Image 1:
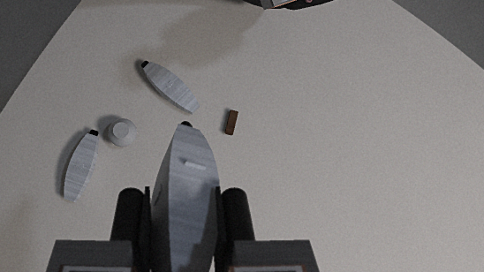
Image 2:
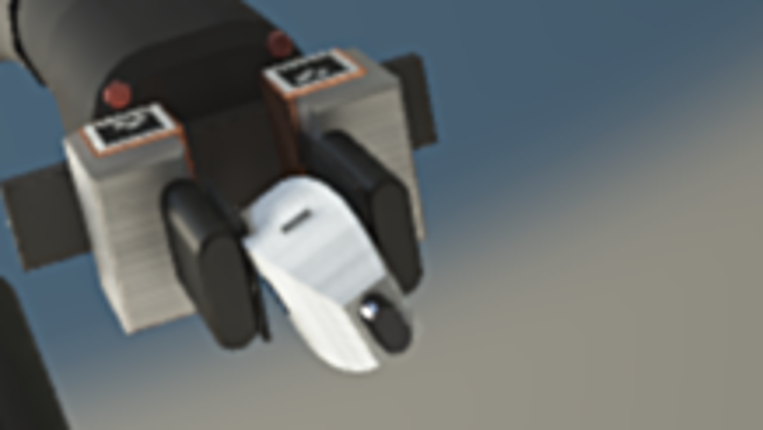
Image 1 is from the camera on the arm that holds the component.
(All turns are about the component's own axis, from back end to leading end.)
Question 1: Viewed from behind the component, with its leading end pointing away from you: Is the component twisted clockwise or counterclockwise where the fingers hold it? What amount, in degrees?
Clockwise, 19°

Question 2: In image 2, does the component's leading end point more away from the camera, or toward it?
Toward

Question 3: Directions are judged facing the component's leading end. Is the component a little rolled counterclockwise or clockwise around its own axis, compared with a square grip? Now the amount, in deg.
Counterclockwise, 19°

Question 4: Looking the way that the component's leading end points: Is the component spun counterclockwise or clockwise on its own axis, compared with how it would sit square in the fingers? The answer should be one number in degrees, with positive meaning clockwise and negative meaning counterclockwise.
19
